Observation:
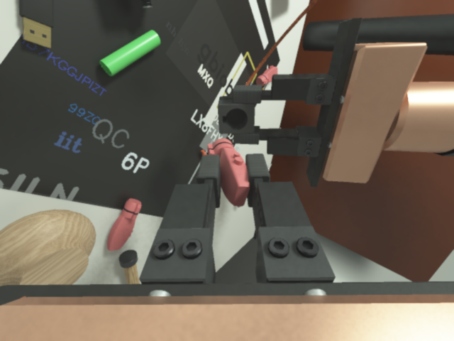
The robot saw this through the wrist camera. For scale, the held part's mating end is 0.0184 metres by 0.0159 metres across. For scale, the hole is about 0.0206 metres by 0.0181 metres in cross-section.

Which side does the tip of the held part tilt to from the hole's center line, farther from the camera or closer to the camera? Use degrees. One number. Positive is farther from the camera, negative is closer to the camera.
+1
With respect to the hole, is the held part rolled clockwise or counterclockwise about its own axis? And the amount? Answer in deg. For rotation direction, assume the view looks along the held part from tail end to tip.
15° clockwise
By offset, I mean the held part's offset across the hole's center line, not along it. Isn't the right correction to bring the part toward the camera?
Yes
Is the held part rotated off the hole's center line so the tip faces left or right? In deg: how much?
12° left
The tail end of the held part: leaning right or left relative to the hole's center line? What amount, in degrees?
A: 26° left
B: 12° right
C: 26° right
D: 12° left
B
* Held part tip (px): (221, 147)
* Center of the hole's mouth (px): (236, 119)
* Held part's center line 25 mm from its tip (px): (228, 164)
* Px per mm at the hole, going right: 1.2
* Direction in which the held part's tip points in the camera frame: [-0.20, -0.53, 0.83]
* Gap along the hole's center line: 28.2 mm
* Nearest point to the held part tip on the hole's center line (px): (237, 132)
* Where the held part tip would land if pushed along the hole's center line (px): (222, 132)
